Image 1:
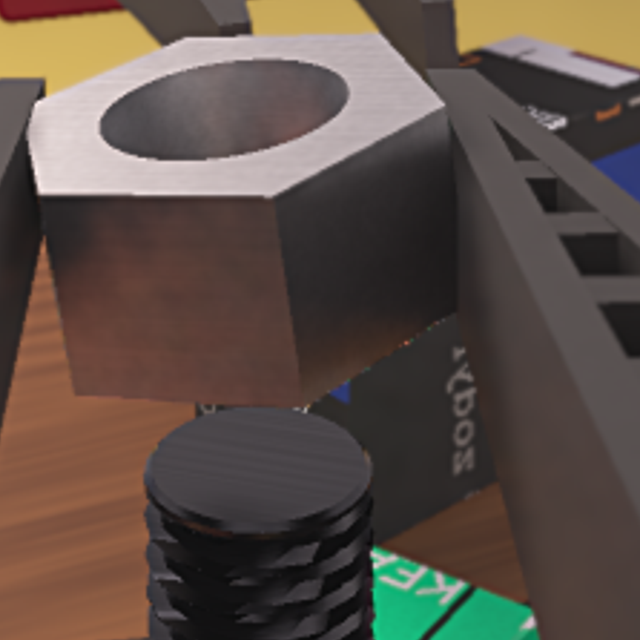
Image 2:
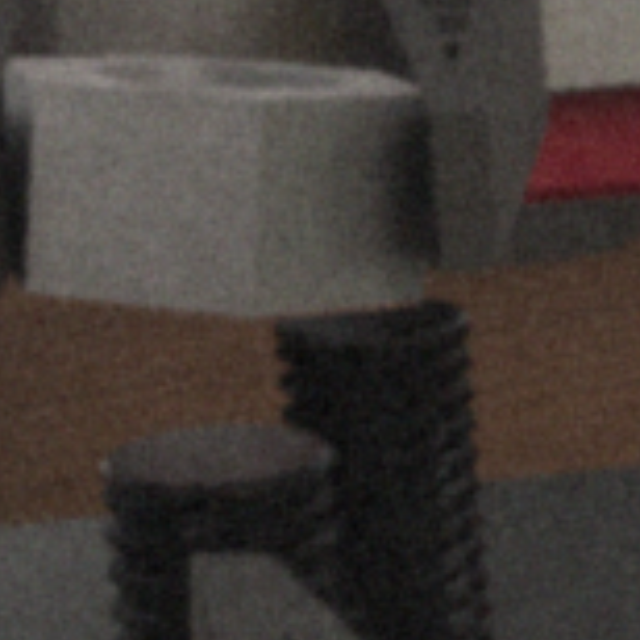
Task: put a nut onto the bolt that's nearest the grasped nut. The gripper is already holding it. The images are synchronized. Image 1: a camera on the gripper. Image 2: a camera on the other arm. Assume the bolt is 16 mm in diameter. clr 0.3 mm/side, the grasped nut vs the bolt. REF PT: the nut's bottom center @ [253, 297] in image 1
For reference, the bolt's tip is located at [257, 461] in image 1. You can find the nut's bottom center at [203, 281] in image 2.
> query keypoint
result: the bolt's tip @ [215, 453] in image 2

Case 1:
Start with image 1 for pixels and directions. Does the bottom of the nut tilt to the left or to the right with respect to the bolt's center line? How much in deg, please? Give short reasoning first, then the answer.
Bottom at [253, 297]
10 mm back along its center line: [231, 158]
If it were straight, that would be at [250, 153]
The difference has a component of 18.9 px to the left
At about 15.18 px/mm, that's 18.9 / 15.18 = 1.2 mm
Its top leans asin(1.2 / 10) = 7° that way, so its bottom points to the right
Answer: Right, 7°
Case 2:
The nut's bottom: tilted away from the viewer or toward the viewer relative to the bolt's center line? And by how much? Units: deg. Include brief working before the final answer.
Bottom at [253, 297]
10 mm back along its center line: [231, 158]
If it were straight, that would be at [250, 153]
The difference has a component of 2.5 px toward the viewer
At about 5.52 px/mm, that's 2.5 / 5.52 = 0.5 mm
Its top leans asin(0.5 / 10) = 3° that way, so its bottom points away from the viewer
Answer: Away, 3°
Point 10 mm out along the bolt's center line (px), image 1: [255, 320]
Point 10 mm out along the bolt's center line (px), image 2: [203, 305]
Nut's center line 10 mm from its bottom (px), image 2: [210, 130]
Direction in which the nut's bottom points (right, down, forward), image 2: [-0.04, 1.00, 0.08]
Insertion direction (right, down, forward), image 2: [0.09, 0.99, 0.11]
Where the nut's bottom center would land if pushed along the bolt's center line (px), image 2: [217, 453]
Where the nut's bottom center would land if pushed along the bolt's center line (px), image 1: [255, 461]
